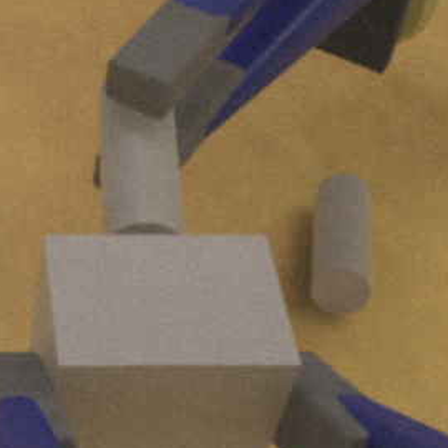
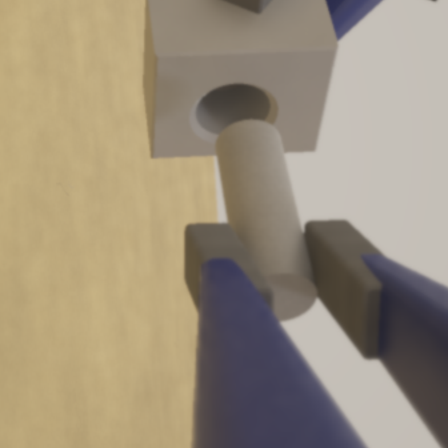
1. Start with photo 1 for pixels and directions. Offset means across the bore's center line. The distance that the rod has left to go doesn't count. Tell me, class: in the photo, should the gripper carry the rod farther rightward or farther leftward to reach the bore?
It should carry it farther leftward.
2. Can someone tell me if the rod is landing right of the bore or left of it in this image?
It's landing right of it.
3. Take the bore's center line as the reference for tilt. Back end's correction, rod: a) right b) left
b
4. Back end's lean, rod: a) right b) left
a
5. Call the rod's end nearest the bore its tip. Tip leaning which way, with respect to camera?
Toward the camera.
